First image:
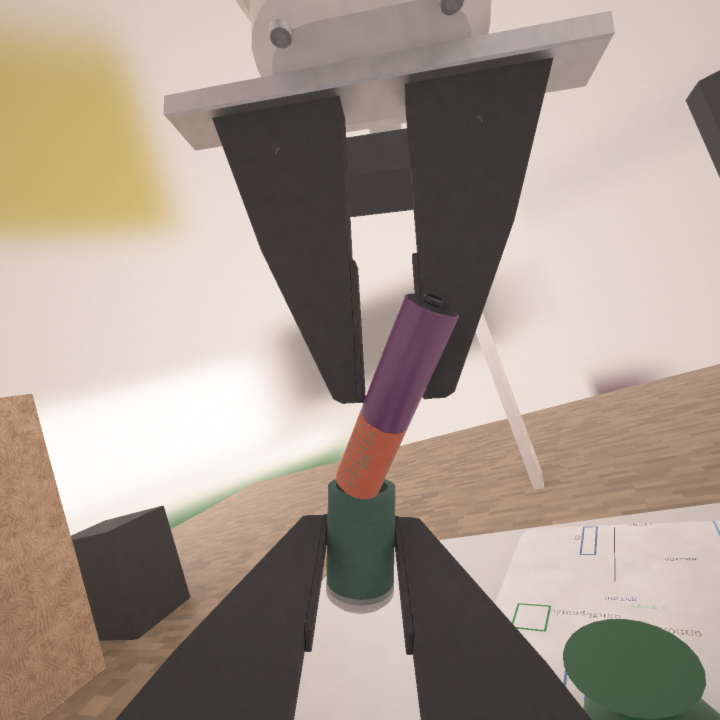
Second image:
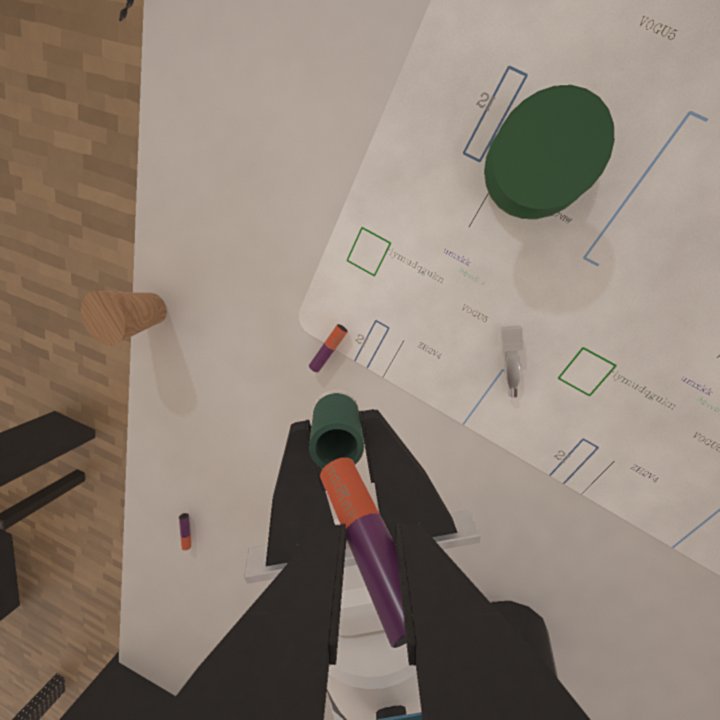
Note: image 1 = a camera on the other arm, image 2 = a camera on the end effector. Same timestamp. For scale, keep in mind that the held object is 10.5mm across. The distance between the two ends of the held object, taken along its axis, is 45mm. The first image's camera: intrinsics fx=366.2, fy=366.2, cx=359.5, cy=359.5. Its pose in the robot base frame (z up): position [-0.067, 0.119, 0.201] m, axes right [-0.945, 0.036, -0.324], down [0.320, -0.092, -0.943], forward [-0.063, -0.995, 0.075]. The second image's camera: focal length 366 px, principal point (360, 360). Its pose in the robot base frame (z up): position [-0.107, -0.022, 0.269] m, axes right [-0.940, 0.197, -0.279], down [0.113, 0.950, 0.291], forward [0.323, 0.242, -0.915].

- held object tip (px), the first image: (357, 481)
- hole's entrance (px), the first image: (361, 485)
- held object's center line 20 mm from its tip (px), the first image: (387, 411)
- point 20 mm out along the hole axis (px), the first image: (363, 403)
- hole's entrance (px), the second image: (336, 447)
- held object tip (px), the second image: (336, 468)
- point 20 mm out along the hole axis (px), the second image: (337, 491)
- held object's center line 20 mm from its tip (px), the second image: (365, 531)
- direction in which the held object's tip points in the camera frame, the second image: [-0.41, -0.60, 0.68]
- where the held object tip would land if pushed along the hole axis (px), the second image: (336, 463)
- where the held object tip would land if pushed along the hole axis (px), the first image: (357, 493)
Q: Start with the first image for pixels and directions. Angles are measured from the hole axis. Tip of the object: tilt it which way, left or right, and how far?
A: 17° to the right
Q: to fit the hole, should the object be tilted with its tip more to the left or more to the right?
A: right
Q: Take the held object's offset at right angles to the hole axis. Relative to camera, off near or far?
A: Near
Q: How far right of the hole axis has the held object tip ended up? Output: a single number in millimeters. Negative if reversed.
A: -1.0
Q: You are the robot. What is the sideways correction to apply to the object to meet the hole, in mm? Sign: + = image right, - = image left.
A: +1.0 mm
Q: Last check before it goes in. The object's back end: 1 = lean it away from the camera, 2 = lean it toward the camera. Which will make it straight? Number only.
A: 1
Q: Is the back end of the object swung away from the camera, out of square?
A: No
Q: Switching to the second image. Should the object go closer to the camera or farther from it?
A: Closer
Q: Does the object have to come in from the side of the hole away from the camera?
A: Yes
